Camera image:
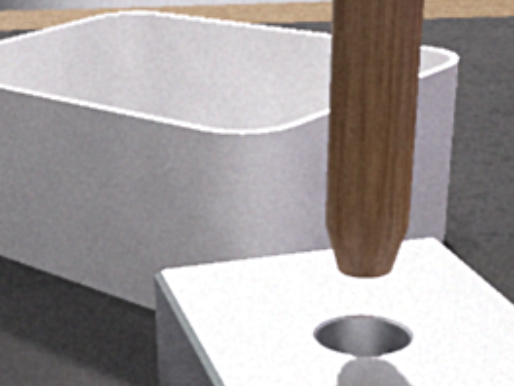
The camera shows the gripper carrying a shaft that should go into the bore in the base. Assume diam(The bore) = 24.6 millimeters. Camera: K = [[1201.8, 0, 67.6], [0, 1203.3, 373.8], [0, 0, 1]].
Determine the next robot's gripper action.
It's lined up and straight, so push it straight in.
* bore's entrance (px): (362, 334)
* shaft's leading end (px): (364, 268)
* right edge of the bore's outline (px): (411, 336)
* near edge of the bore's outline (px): (361, 355)
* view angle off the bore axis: 64°
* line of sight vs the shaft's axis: 67°
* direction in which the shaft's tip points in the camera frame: [0.07, 0.89, 0.46]
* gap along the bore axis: 0.0190 m
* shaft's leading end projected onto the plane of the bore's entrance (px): (361, 335)
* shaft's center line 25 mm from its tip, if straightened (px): (369, 174)
